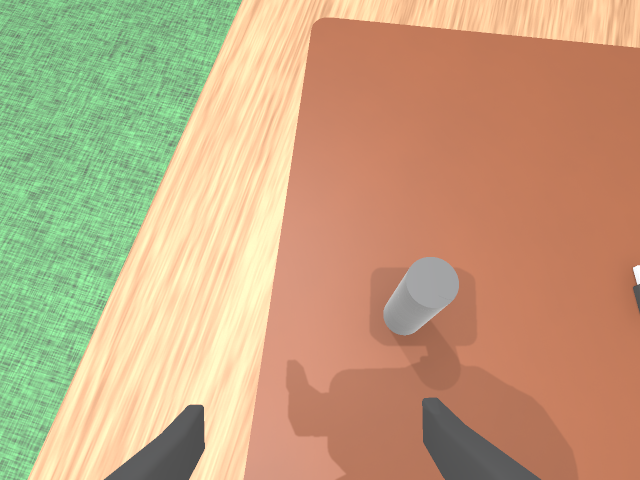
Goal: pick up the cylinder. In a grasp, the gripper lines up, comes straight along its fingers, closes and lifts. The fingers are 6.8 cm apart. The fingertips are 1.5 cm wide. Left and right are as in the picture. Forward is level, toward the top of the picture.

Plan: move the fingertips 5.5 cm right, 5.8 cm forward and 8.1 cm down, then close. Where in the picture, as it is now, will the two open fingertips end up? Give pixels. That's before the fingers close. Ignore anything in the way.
[356, 302] and [489, 299]

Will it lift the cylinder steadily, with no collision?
Yes.

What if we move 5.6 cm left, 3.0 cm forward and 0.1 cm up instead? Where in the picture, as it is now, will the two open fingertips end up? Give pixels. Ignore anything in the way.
[38, 331] and [246, 325]

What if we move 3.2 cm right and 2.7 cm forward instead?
[307, 340] and [512, 335]
